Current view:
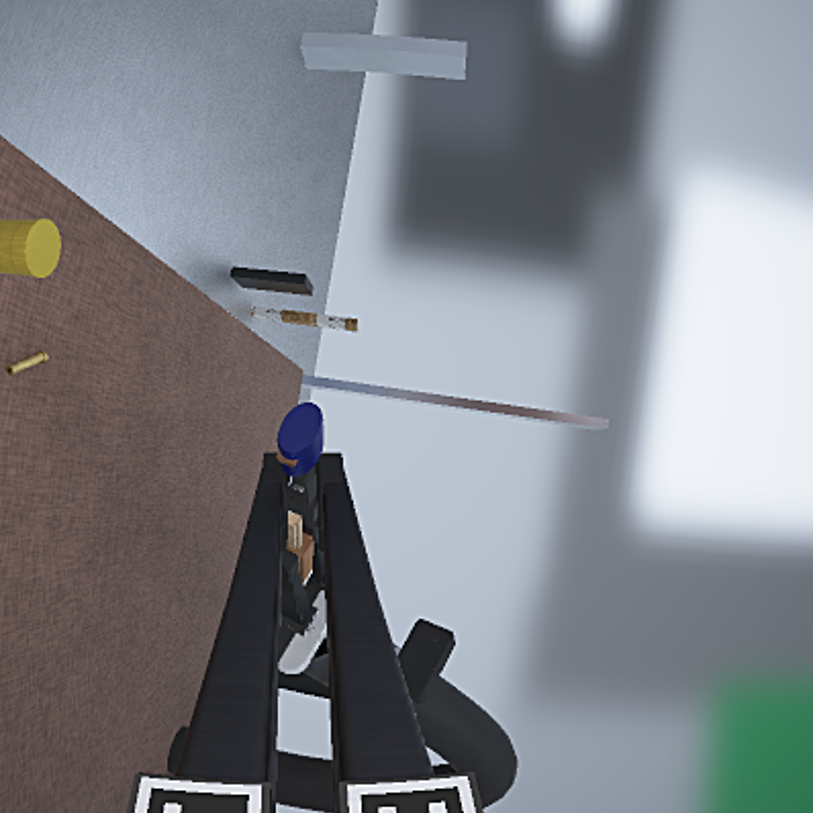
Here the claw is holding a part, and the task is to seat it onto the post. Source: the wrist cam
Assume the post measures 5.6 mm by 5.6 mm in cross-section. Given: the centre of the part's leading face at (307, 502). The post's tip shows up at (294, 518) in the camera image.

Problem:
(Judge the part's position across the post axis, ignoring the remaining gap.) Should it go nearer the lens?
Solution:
No

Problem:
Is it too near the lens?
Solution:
Yes

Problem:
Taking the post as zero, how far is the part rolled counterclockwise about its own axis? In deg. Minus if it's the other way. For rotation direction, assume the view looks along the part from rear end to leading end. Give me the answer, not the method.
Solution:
+2

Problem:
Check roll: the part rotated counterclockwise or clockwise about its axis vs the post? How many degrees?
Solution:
counterclockwise, 2 degrees

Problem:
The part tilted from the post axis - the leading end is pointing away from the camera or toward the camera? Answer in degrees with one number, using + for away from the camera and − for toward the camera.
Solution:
+1

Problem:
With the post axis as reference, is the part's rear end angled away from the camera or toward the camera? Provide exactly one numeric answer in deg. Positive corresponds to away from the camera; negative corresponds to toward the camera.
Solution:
-1

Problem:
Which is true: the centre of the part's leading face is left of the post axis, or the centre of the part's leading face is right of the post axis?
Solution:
right

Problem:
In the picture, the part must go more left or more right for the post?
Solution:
More left

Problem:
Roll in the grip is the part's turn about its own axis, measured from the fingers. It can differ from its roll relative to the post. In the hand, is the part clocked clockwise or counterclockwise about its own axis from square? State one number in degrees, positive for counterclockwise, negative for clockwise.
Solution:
-27
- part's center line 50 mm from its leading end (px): (301, 442)
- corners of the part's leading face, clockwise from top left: (300, 482), (328, 496), (314, 522), (285, 509)
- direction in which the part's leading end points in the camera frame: [0.01, 0.51, 0.86]

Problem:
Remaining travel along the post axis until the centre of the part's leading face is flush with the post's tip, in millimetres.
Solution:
Unclear at this size: roughly 8 to 31 mm. A closer look would settle it.
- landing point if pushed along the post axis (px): (306, 523)
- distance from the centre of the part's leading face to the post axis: 5.1 mm
